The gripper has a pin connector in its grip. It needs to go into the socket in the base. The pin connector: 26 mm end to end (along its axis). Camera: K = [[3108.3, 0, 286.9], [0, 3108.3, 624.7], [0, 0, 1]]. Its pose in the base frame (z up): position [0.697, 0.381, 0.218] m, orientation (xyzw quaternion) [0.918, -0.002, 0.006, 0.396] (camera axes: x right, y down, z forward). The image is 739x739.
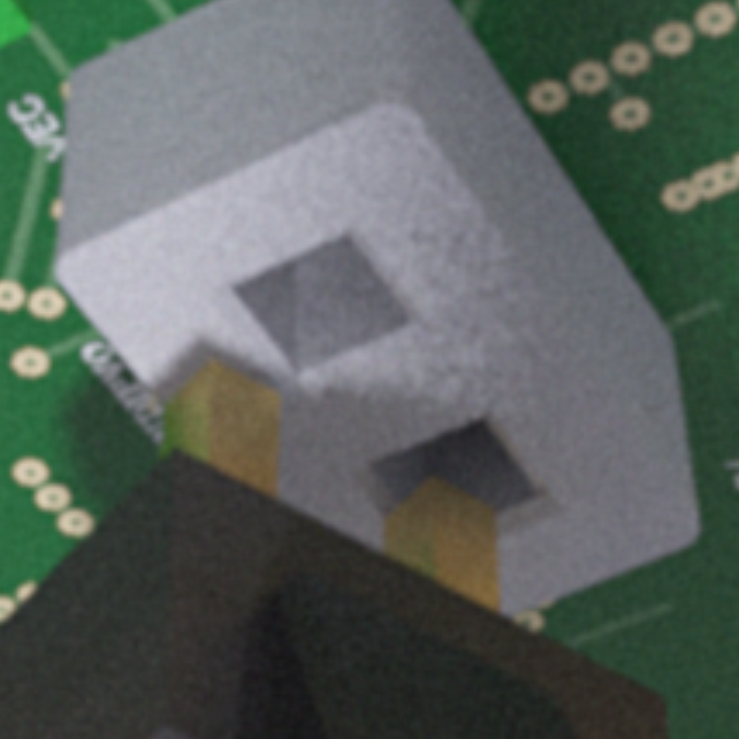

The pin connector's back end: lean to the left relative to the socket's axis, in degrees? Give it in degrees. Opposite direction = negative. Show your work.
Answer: Tip at (332, 458)
10 mm back along its center line: (333, 628)
If it were straight, that would be at (337, 623)
The difference has a component of 4.1 px to the left
At about 23.9 px/mm, that's 4.1 / 23.9 = 0.2 mm
Its back end leans asin(0.2 / 10) = 1° that way, so its tip points to the right
Final answer: 1

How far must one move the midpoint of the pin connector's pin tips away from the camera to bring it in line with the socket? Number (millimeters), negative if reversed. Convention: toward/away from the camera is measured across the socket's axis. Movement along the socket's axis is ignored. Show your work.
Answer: Tip at (332, 458), socket at (391, 406)
Gap along the axis ≈ 0.2 mm
Pushed straight in, it lands at (332, 454)
Its miss has a component of 45.6 px further from the camera
Scale that way ≈ 16.7 px/mm
Offset = 45.6 / 16.7 = 2.7 mm
Final answer: -2.7

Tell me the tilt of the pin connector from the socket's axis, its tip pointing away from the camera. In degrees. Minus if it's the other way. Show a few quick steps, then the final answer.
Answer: If it were straight, the pin connector would be seen about 44° from end-on
It's seen about 45° from end-on
Its back end leans 45 - 44 = 1° further from the camera, so its tip points nearer to the camera
Final answer: -1

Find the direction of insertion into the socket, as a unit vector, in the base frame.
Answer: [0.00, 0.00, -1.00]

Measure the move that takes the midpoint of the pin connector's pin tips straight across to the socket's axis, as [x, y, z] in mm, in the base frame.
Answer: [2.5, 2.9, 0.0]

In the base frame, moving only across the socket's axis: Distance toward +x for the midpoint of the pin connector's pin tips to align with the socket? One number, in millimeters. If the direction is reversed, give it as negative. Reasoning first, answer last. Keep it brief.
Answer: Move to the right ≈ 2.7 mm, along [1.00, 0.05, 0.00]
Move further from the camera ≈ -2.7 mm, along [0.05, -1.00, 0.00]
x: 2.7 × 1.0 + -2.7 × 0.05 = 2.6 mm
Final answer: 2.6

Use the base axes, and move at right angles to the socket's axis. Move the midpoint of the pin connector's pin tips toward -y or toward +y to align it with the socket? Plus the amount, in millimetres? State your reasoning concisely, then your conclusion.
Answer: Move to the right ≈ 2.7 mm, along [1.00, 0.05, 0.00]
Move further from the camera ≈ -2.7 mm, along [0.05, -1.00, 0.00]
y: 2.7 × 0.05 + -2.7 × -1.0 = 2.8 mm
Final answer: +y, 2.8 mm

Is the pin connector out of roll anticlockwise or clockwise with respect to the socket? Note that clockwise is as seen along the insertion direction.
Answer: anticlockwise

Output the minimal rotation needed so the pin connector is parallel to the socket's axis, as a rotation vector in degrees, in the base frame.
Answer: [-2, 1, 0]

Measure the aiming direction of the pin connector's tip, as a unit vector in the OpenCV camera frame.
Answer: [0.00, -0.75, 0.66]

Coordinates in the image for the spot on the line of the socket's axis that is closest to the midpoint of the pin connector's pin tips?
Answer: (391, 410)
